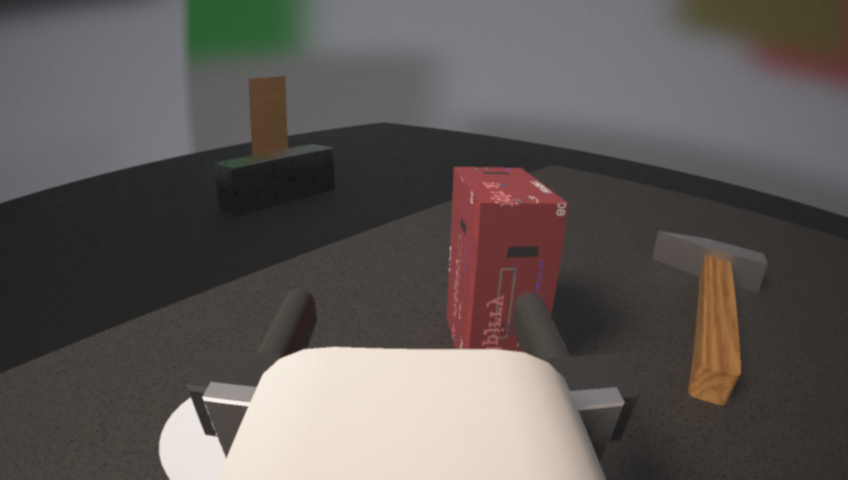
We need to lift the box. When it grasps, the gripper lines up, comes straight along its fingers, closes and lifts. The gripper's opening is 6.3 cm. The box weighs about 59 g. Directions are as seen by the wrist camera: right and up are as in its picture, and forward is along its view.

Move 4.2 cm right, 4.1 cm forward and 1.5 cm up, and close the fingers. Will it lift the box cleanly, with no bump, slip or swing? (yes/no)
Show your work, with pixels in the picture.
Open fingertips: [442, 258] and [587, 259]
Their height above the table: 7.0 cm
Way in: clear.
Between the pads: nothing. They close 0.2 cm short of it.
Answer: no
